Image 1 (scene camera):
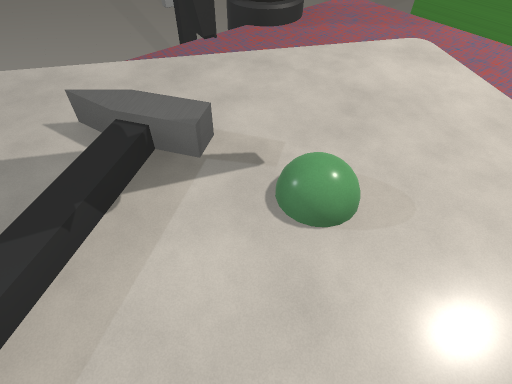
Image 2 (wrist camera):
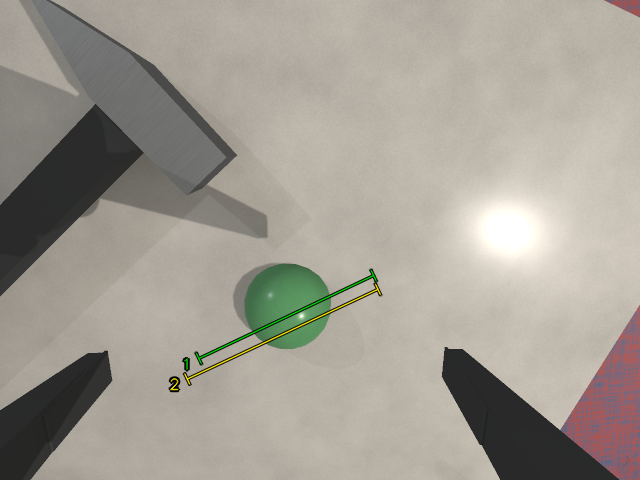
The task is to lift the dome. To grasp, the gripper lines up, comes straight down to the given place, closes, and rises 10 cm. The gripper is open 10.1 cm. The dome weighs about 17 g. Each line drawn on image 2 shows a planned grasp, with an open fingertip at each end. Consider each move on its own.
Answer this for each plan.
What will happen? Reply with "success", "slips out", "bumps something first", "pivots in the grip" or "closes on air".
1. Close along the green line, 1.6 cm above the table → slips out
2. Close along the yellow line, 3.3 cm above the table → closes on air
